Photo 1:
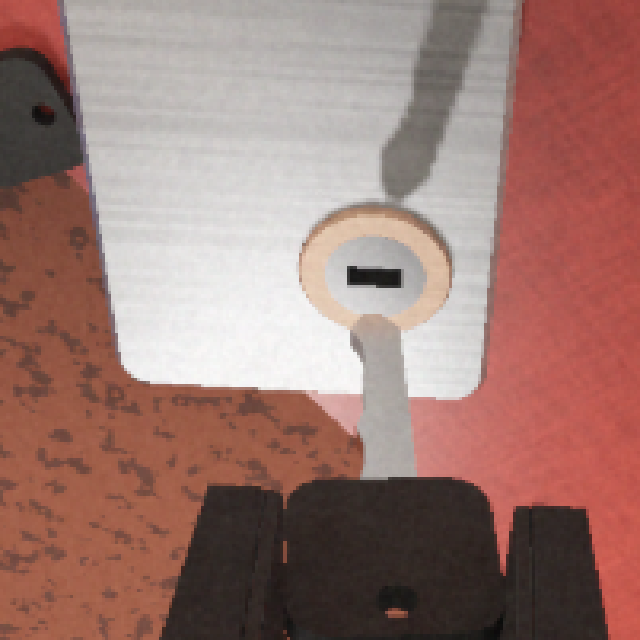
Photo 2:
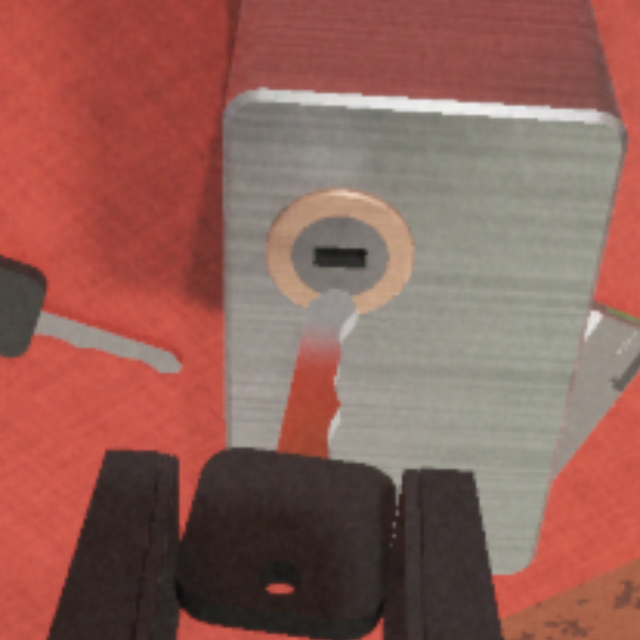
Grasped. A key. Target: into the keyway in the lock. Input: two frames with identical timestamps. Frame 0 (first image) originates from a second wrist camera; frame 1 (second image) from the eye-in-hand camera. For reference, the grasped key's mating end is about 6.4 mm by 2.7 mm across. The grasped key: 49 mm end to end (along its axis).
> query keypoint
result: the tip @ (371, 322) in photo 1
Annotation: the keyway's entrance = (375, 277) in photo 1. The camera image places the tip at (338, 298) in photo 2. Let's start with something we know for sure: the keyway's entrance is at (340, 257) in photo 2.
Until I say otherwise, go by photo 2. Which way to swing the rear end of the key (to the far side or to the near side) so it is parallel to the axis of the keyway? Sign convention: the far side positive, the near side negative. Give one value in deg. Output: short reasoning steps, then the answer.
If it were straight, the key would be seen about 37° from end-on
It's seen about 40° from end-on
Its rear end leans 40 - 37 = 3° to the far side, so its tip points to the near side
So: -3
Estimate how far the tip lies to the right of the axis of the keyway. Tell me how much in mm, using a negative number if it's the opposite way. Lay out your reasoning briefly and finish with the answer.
Tip at (338, 298), keyway at (340, 257)
Gap along the axis ≈ 8.5 mm
Pushed straight in, it lands at (340, 257)
Its miss has a component of 0.0 px right
Scale that way ≈ 7.89 px/mm
Offset = 0.0 / 7.89 = 0.0 mm
So: 0.0
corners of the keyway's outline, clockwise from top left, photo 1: (347, 265), (403, 268), (402, 288), (347, 285)
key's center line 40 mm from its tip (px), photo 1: (392, 572)
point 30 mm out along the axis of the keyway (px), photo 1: (359, 452)
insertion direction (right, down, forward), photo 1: [0.00, -0.73, 0.69]
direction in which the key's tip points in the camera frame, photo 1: [-0.11, -0.69, 0.71]
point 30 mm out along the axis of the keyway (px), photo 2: (335, 415)
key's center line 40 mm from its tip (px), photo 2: (287, 548)
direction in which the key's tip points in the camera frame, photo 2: [0.11, -0.71, 0.69]
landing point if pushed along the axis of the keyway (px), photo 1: (375, 277)
